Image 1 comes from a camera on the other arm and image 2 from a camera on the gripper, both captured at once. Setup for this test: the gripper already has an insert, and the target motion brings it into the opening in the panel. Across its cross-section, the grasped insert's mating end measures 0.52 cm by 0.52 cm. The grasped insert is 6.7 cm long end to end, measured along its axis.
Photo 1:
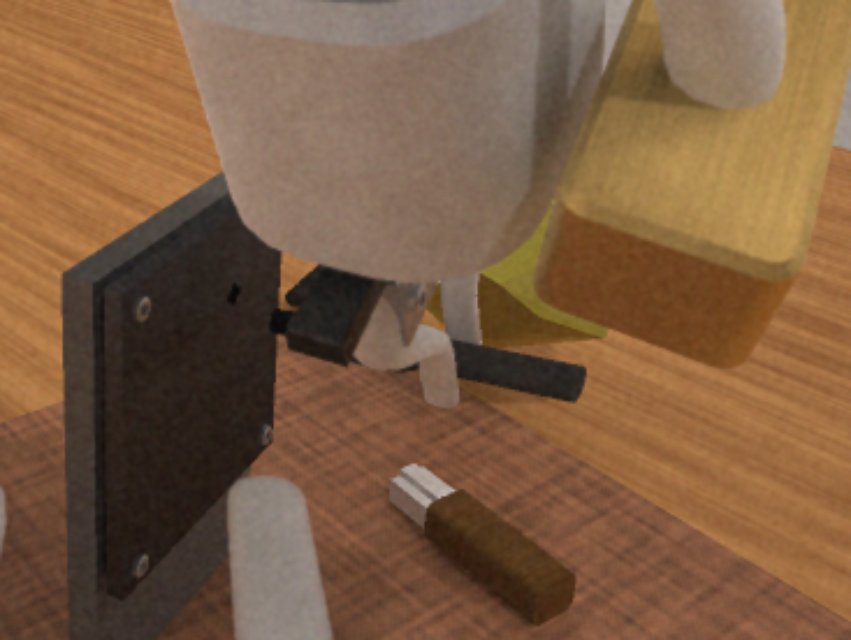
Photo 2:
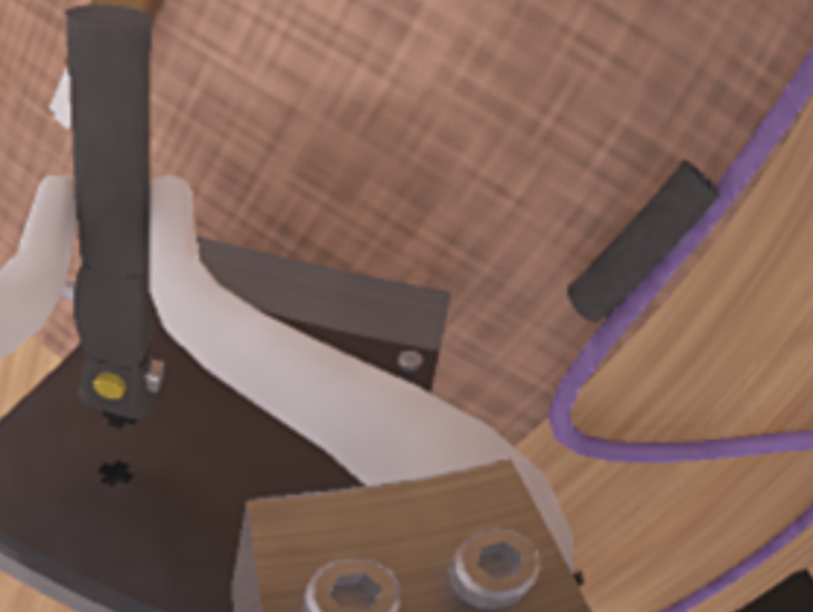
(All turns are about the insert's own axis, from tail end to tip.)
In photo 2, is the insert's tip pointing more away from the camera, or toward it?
Away
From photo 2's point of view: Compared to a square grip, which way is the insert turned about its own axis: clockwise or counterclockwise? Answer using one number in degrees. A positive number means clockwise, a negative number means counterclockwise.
17
